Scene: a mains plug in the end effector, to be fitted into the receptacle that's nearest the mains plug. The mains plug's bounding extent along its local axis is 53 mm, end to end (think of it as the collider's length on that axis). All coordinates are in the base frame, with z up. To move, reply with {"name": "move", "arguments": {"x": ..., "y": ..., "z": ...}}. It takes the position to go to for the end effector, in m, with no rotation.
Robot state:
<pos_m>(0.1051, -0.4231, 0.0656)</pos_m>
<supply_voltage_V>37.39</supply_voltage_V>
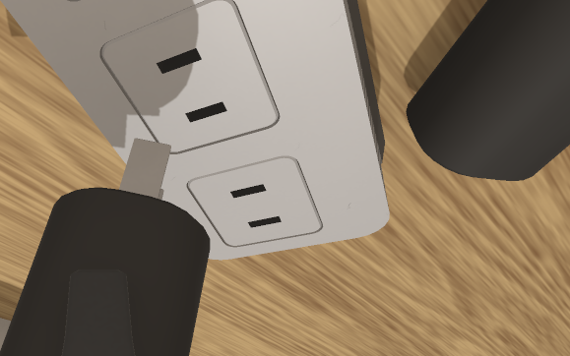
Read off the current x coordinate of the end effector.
0.1051

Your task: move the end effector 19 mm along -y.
{"name": "move", "arguments": {"x": 0.1051, "y": -0.4421, "z": 0.0656}}
